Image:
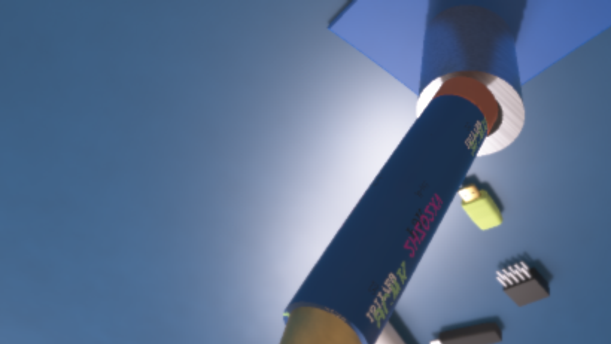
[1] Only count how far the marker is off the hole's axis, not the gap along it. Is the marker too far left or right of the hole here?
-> left
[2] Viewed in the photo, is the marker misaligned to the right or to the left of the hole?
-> Left
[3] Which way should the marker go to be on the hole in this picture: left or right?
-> right
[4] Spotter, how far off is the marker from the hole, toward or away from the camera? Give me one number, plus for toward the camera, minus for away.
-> +9.2 mm
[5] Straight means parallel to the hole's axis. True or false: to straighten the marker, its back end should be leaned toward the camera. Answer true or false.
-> false
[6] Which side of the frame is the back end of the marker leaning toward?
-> Left
